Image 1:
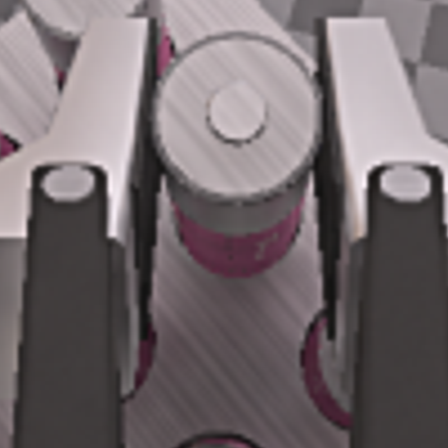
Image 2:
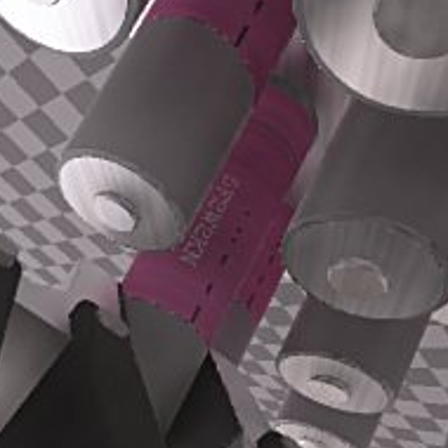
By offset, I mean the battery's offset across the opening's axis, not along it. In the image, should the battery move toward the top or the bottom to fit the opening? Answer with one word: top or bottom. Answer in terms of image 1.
top

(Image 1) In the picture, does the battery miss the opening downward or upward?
It misses downward in the picture.
